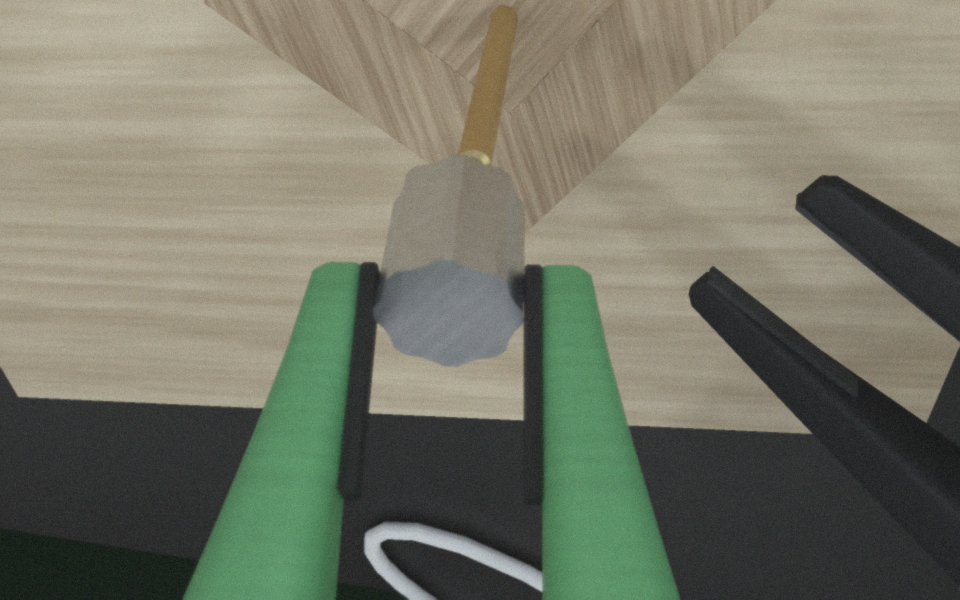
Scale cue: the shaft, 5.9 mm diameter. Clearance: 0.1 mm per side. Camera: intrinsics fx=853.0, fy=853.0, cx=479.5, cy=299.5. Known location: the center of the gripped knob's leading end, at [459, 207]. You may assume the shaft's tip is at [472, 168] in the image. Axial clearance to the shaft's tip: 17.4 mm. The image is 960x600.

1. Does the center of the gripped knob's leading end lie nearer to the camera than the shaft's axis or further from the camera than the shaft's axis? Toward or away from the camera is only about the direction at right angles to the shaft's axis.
nearer
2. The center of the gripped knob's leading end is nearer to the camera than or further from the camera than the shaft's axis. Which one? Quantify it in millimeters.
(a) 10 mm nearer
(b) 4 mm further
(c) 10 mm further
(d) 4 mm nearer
d
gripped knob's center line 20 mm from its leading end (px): [449, 304]
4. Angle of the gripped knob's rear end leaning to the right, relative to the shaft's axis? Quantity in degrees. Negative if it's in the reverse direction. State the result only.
+4
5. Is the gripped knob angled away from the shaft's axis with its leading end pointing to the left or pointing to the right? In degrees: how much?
left, 4°
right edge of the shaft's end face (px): [485, 171]
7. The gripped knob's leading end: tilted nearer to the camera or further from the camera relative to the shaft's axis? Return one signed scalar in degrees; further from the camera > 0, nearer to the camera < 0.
-2
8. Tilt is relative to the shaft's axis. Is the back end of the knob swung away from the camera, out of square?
Yes
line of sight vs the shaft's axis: 33°
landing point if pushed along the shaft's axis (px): [473, 145]
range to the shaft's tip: 14.1 cm
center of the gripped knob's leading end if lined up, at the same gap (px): [459, 231]
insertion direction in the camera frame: [0.11, -0.65, 0.75]
